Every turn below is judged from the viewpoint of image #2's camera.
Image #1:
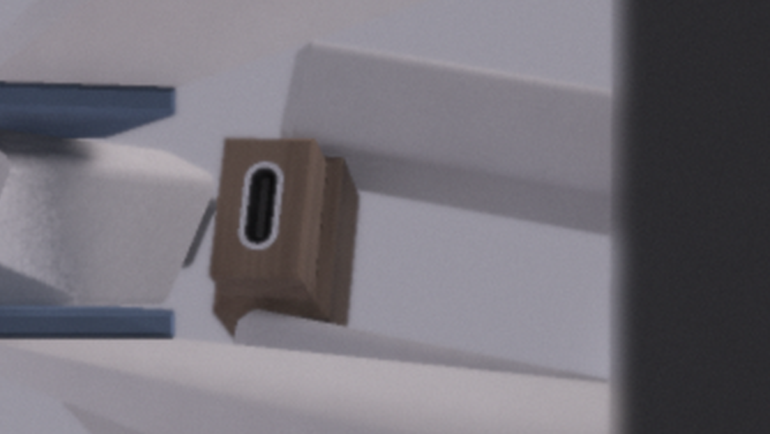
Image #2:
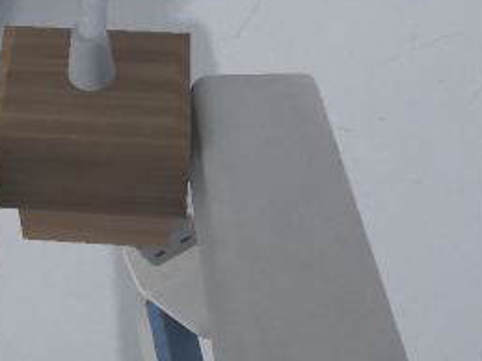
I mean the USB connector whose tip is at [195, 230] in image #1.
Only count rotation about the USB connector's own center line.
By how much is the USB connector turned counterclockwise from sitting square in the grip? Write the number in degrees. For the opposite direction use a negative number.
25
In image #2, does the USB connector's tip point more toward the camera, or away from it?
toward
